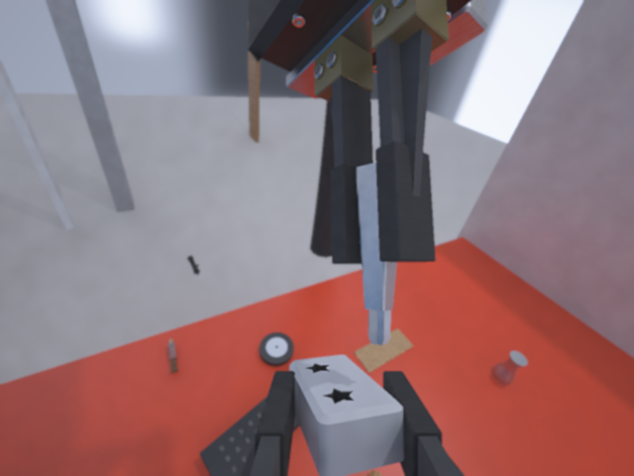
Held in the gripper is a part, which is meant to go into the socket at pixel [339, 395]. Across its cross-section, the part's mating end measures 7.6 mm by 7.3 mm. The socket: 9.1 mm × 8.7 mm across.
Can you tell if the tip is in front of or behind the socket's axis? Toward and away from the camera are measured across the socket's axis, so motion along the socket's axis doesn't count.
behind

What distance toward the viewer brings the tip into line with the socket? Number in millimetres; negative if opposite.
+5.8

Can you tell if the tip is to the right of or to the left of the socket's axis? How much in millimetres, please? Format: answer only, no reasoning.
right, 13.0 mm

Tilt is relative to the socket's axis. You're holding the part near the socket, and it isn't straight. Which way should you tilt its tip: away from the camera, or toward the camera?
away

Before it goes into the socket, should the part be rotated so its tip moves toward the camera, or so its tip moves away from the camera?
It should be rotated so its tip moves away from the camera.

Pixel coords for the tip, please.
[378, 343]

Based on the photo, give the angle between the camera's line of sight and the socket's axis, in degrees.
65°

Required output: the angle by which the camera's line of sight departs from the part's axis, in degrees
78°

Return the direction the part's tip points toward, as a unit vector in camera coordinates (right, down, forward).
[-0.04, 0.99, -0.13]

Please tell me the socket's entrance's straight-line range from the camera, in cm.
10.5 cm

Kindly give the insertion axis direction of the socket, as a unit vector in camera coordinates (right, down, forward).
[0.02, 1.00, -0.07]

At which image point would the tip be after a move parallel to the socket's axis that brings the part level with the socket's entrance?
[379, 389]

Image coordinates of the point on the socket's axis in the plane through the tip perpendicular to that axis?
[338, 347]

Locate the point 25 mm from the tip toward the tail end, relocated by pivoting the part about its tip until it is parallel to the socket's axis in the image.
[375, 268]

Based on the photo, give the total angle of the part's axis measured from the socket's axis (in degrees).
5°
